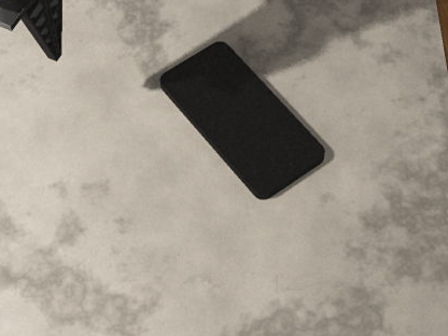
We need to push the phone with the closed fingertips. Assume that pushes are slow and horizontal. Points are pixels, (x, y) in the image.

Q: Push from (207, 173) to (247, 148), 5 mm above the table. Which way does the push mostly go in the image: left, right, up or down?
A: right

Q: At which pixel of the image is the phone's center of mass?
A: (240, 117)

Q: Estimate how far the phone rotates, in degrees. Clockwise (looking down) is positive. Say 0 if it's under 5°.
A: -16
